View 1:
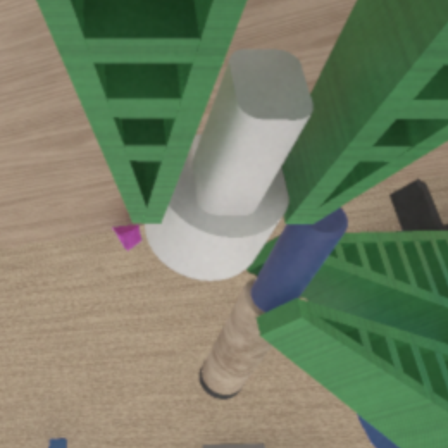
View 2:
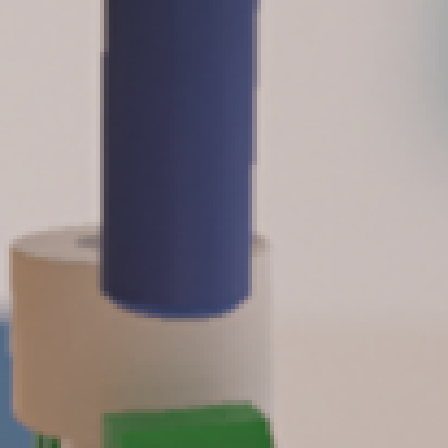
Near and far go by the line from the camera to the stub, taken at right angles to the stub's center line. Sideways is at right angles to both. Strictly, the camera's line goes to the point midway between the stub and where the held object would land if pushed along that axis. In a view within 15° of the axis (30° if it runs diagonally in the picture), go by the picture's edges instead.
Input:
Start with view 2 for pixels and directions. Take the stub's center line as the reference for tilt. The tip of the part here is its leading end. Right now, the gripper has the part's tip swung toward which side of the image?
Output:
Left
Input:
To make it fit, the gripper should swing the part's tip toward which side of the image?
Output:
Right
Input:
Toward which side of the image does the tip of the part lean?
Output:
Left
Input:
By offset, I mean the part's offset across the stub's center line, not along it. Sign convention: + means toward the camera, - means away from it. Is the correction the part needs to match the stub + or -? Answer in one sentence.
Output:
The correction is +.
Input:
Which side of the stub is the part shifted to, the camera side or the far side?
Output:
The far side, 22 mm.
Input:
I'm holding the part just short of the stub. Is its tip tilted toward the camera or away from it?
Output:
Away from the camera.
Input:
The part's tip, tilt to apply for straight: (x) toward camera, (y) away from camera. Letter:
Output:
x
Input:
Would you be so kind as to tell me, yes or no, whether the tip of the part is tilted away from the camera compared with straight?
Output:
Yes
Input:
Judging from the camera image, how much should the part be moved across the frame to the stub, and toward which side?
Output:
3 mm toward the right
